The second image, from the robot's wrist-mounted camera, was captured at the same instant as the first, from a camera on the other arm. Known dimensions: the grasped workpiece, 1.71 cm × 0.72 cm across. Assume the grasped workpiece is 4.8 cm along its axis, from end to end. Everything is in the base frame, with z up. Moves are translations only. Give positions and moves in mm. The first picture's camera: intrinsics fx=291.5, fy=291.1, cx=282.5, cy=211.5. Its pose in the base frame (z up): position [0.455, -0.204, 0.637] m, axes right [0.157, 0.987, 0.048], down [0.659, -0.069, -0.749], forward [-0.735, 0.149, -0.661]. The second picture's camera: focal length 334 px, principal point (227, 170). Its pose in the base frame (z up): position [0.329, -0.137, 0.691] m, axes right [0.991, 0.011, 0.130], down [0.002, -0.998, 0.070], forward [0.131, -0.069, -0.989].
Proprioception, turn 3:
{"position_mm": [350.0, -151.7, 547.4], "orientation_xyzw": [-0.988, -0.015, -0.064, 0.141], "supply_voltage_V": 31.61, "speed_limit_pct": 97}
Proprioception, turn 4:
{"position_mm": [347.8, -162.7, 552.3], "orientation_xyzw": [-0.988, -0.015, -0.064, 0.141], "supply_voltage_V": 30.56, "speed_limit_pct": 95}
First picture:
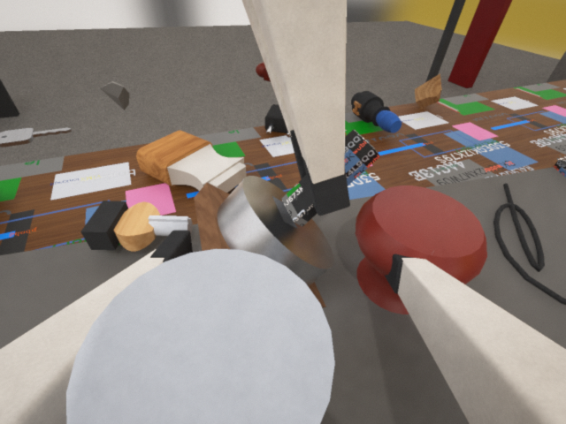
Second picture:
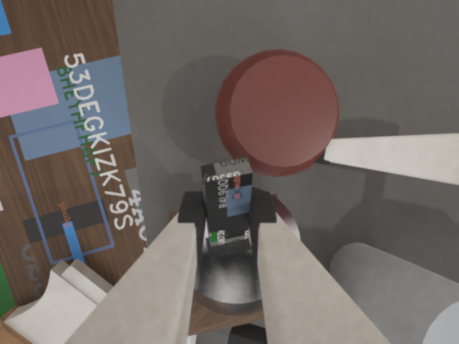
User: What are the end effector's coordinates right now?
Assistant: [347.8, -162.7, 552.3]

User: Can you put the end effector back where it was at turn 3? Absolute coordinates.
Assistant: [350.0, -151.7, 547.4]

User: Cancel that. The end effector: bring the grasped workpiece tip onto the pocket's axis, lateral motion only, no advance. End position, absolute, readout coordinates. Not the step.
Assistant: [347.9, -165.2, 554.5]
